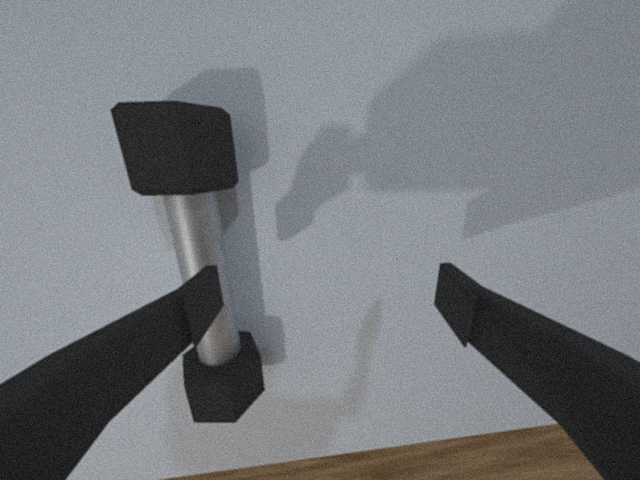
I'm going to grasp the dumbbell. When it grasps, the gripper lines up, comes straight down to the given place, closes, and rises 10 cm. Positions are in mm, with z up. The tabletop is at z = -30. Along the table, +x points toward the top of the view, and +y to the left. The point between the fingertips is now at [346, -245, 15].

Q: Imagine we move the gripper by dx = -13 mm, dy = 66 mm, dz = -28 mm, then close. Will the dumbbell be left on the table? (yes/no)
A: no
